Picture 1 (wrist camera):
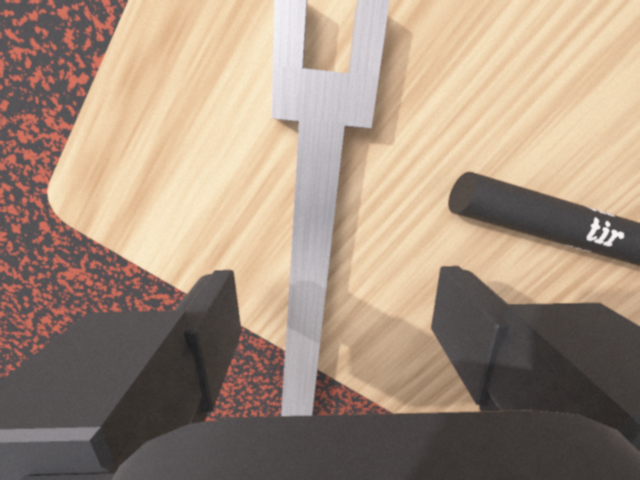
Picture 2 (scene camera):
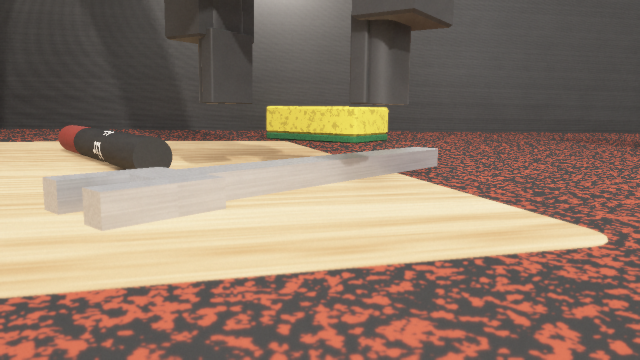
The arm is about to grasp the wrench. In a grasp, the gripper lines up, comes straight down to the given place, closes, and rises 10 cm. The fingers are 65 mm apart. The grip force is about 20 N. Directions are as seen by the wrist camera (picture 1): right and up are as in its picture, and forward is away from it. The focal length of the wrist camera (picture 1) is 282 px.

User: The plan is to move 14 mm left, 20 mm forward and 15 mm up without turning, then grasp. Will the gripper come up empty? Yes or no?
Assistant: No

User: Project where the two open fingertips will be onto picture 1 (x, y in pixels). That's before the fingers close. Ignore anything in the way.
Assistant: (219, 254) and (380, 251)

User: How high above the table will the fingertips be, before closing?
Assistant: 6 mm

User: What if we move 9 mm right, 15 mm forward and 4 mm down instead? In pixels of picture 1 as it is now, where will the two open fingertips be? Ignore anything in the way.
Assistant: (272, 304) and (441, 301)
